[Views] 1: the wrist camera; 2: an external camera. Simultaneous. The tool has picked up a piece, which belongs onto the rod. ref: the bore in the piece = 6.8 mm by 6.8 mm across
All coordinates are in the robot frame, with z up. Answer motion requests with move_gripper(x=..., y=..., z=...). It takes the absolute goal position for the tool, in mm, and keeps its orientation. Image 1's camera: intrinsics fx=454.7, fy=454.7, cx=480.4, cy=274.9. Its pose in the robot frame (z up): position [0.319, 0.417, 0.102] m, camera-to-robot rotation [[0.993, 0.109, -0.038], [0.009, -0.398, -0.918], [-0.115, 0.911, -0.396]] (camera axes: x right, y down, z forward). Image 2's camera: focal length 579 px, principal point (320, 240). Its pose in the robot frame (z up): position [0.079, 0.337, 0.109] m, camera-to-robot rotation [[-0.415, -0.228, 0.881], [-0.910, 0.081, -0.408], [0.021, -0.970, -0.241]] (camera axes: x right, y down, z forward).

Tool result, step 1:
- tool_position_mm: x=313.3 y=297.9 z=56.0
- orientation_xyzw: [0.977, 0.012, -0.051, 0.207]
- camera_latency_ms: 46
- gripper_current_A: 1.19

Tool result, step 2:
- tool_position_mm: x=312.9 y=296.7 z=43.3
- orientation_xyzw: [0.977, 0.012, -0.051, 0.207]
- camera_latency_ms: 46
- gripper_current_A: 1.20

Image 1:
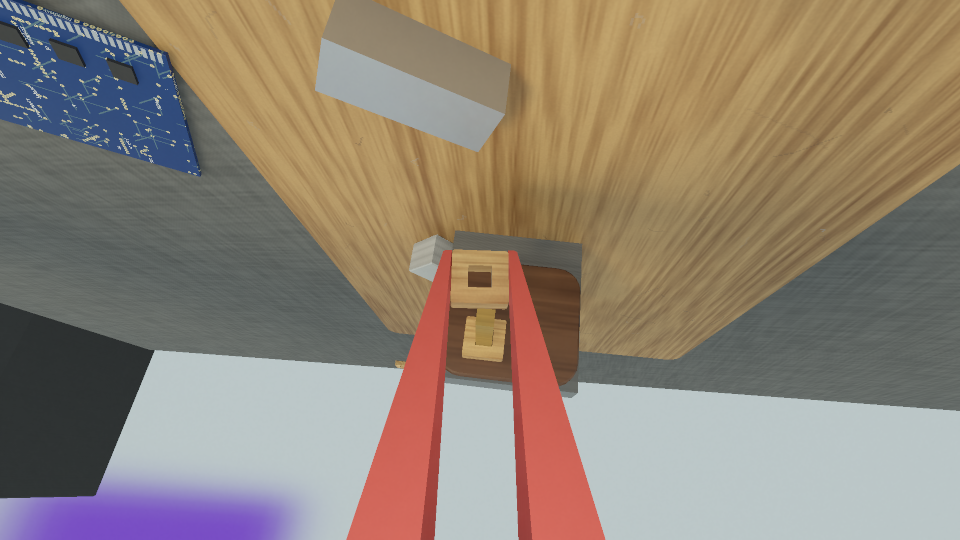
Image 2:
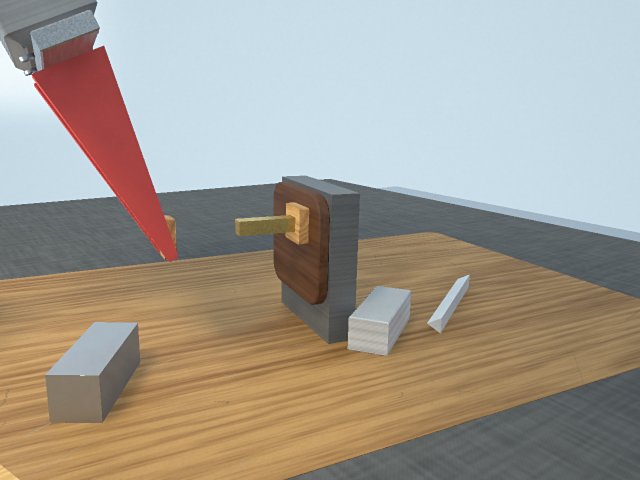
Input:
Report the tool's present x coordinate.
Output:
312.9 mm
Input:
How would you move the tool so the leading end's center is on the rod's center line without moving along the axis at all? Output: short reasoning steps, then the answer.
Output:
Now at x=312.9 y=296.7 z=43.3
Move by x=2.4 y=0.0 z=1.2
x: 312.9 + 2.4 = 315.3
y: 296.7 + 0.0 = 296.7
z: 43.3 + 1.2 = 44.5
Final answer: move_gripper(x=315.3, y=296.7, z=44.5)
